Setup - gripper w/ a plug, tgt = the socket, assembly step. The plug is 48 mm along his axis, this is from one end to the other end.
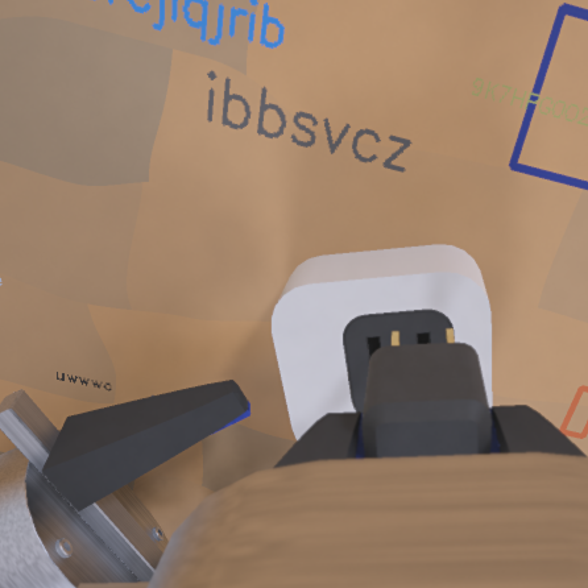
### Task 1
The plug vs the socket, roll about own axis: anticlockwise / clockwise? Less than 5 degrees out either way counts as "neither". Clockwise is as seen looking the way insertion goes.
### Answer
neither
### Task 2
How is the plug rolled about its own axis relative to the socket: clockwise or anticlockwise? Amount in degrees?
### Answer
clockwise, 2.0 degrees
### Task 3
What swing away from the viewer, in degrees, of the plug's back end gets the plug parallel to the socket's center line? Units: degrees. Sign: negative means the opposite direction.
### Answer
0.1
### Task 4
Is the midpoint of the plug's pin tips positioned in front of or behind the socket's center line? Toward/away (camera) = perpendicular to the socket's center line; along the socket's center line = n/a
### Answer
in front
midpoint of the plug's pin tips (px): (423, 361)
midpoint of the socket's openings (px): (401, 368)
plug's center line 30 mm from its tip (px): (426, 425)
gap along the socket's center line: 9.7 mm
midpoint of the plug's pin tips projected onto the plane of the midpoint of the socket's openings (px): (422, 345)
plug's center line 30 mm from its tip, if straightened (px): (425, 425)
